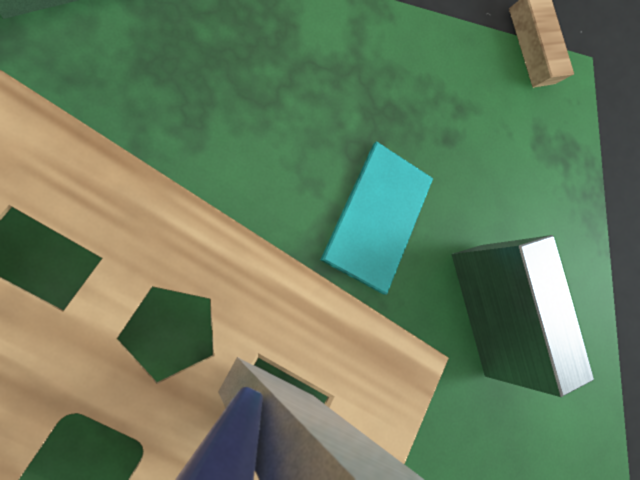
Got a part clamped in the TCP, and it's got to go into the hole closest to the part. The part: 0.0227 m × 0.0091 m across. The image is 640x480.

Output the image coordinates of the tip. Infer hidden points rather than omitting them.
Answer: x=266, y=392

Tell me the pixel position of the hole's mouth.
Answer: x=286, y=395

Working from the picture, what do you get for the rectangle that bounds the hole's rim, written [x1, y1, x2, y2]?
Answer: [238, 357, 330, 432]

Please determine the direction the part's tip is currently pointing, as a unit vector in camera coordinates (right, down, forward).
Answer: [-0.34, 0.12, 0.93]

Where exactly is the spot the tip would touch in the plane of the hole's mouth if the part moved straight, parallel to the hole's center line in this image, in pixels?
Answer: x=263, y=390

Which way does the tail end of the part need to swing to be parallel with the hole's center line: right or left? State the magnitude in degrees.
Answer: 0 degrees

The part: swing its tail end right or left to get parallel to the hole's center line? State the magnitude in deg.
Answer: 0 degrees

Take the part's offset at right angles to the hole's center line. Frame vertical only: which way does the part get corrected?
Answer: Toward the bottom

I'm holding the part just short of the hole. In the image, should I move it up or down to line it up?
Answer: down

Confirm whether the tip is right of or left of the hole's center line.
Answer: left

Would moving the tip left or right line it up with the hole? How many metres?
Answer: 0.0062 m right

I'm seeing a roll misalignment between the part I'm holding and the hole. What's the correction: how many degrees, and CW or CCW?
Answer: 2° CW

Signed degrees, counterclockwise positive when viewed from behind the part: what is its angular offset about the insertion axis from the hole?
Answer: +2

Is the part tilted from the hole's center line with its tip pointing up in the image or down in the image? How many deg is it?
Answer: 0 degrees
